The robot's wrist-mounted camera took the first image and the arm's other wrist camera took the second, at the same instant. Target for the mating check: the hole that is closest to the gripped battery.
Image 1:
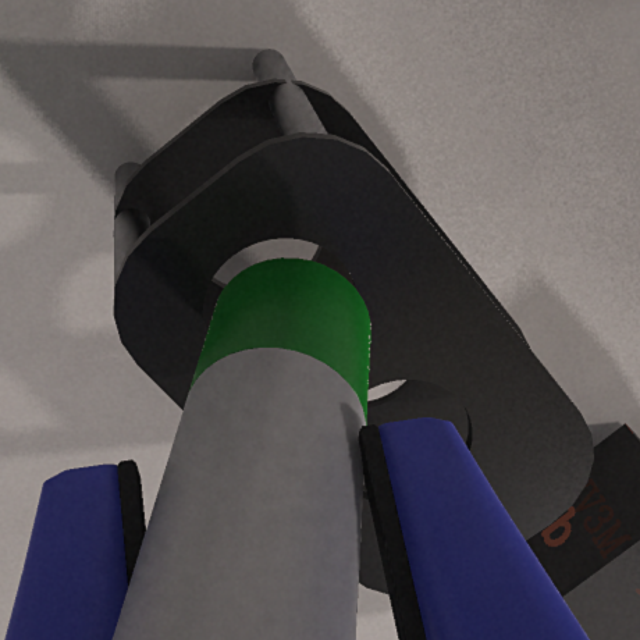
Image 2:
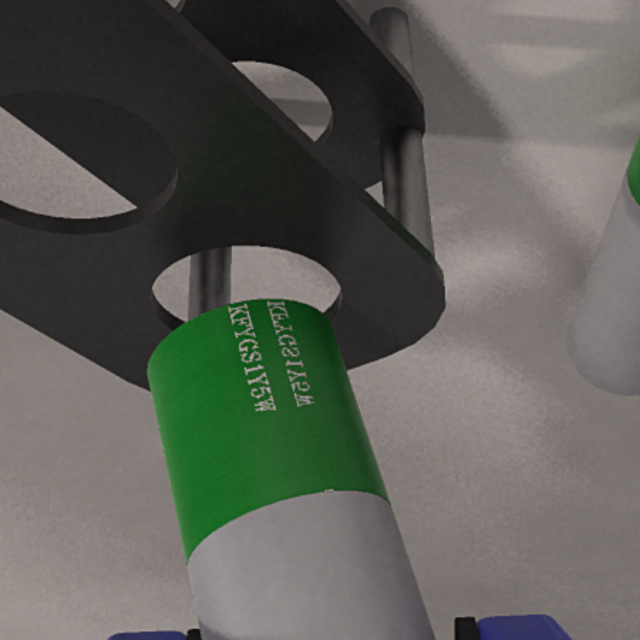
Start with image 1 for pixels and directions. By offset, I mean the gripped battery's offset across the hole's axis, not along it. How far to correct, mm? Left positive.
1 mm
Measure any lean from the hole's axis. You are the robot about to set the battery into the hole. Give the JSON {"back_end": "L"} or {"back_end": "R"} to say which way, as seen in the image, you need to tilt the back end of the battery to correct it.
{"back_end": "R"}
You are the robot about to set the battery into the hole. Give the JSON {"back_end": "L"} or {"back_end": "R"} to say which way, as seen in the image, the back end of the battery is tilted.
{"back_end": "L"}
